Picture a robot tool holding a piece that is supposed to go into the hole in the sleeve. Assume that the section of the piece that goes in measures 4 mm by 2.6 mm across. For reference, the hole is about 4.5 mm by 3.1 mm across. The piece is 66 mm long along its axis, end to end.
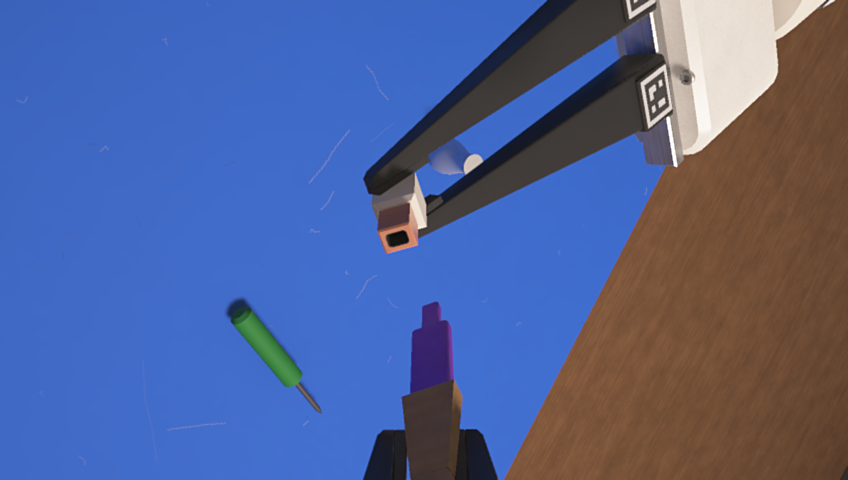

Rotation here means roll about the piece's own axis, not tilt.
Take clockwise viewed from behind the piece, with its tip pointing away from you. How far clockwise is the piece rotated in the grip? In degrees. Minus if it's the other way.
-22

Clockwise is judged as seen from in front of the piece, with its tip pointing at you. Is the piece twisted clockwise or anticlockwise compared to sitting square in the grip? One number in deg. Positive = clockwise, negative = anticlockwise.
22
